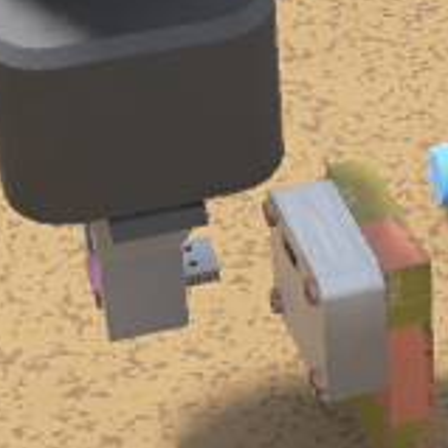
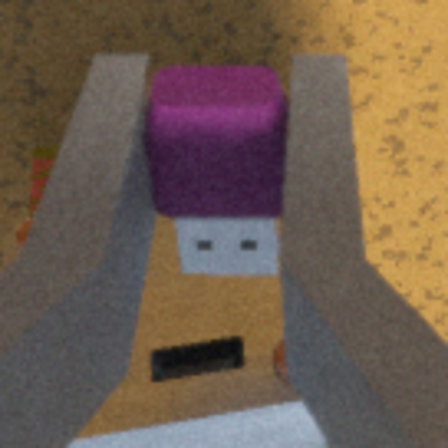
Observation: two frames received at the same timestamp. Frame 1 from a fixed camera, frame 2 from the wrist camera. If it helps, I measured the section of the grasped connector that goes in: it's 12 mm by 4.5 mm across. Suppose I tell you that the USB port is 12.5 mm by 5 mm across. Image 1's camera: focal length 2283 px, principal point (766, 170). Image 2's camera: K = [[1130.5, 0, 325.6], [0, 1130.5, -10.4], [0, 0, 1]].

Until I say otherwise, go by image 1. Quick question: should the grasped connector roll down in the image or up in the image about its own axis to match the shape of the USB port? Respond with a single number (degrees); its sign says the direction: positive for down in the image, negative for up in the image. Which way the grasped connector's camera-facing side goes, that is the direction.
-9
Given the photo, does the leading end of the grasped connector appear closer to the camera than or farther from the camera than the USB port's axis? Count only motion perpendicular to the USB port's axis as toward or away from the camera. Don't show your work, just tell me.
Farther
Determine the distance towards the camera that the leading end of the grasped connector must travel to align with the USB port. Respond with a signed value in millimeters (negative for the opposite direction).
6.4
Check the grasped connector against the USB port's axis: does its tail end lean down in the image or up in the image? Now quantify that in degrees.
1° up
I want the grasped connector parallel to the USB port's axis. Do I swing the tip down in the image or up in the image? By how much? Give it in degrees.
1° up
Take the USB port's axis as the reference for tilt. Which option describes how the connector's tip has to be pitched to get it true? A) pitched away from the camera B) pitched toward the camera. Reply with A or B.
A
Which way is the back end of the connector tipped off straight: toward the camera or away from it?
The back end is tipped away from the camera.
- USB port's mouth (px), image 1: (289, 252)
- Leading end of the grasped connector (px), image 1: (214, 257)
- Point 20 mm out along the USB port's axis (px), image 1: (208, 269)
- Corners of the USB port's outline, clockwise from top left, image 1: (282, 230), (296, 258), (297, 274), (283, 246)
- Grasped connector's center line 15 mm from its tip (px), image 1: (152, 270)
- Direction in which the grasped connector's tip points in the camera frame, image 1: [0.92, -0.19, 0.34]
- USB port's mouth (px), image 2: (197, 358)
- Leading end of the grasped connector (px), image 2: (231, 261)
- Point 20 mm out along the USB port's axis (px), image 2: (175, 265)
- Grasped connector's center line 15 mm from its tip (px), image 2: (223, 178)
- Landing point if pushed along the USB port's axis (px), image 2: (245, 338)
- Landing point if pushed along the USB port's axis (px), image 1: (282, 243)
